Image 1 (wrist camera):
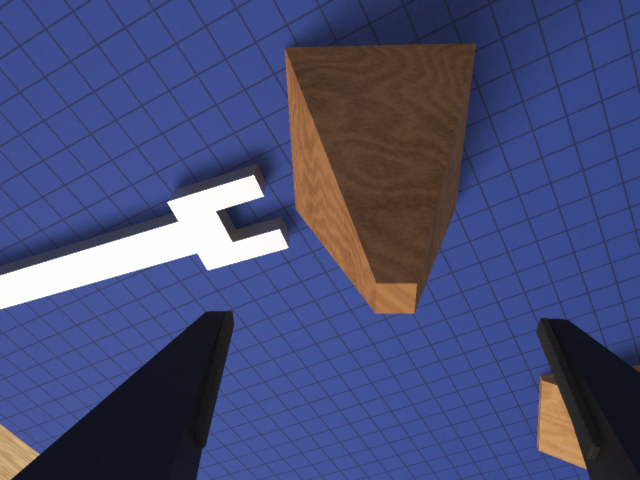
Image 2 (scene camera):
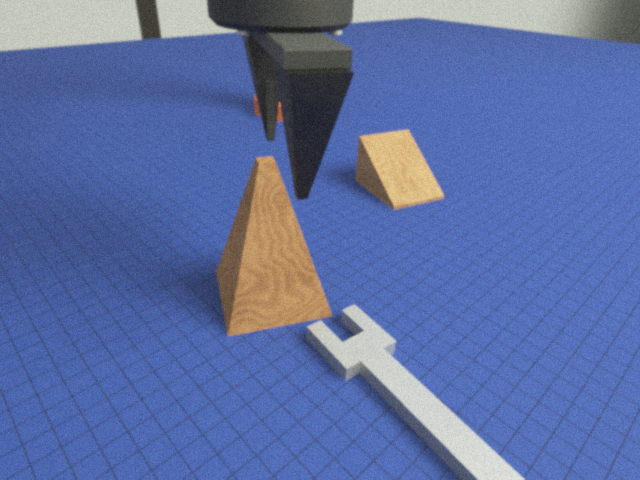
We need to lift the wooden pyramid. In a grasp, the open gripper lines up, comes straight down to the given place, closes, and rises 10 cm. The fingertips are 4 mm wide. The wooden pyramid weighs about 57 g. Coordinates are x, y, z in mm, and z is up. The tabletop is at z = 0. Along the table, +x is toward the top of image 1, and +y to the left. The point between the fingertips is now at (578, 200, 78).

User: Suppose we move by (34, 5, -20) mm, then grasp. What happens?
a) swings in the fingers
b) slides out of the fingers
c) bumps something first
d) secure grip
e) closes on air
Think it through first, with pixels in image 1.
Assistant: Open fingertips: (212, 128) and (525, 132)
Their height above the table: 58 mm
Way in: clear.
Between the pads: nothing. They close 14 mm to the side of it.
Answer: e

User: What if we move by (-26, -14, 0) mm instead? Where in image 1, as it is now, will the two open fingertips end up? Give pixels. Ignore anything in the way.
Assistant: (302, 400) and (573, 408)

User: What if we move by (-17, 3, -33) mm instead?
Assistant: (246, 281) and (477, 286)
